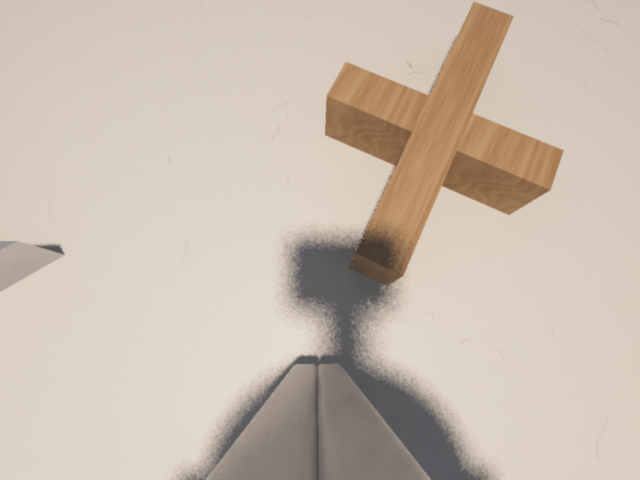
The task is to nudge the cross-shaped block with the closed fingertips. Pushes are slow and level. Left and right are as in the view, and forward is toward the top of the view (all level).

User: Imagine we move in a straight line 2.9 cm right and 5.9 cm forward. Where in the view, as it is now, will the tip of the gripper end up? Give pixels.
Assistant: (388, 228)

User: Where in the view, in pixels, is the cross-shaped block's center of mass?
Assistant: (431, 141)

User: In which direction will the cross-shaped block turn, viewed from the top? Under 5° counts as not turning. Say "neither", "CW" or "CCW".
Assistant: neither

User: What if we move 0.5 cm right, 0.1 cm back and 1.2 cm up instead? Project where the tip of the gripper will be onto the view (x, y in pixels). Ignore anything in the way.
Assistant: (331, 393)
